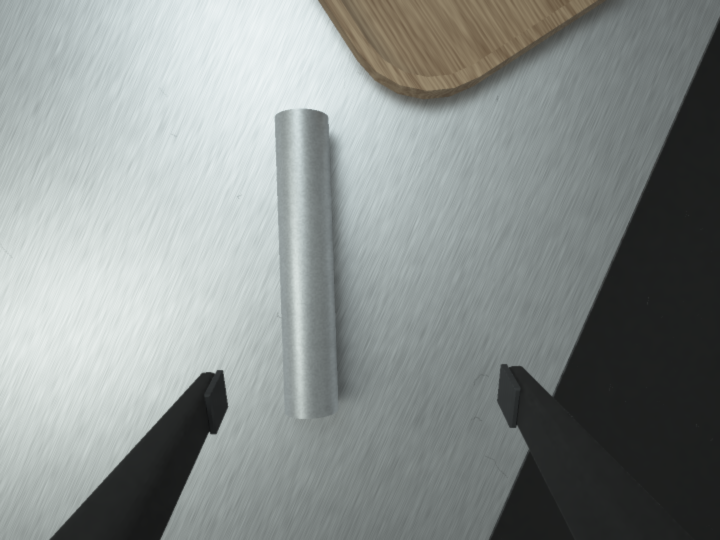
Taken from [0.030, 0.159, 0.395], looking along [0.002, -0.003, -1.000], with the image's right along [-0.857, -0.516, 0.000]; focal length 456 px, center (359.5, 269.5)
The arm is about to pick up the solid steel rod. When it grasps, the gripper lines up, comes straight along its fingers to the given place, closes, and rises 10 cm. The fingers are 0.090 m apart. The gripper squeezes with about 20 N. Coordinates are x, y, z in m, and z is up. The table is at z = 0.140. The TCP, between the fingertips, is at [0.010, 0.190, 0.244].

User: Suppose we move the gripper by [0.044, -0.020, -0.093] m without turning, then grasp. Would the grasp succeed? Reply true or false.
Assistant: true

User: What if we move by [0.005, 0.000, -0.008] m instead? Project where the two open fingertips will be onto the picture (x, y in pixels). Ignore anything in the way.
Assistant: [221, 375] and [479, 369]

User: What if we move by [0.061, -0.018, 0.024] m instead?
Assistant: [45, 241] and [368, 234]
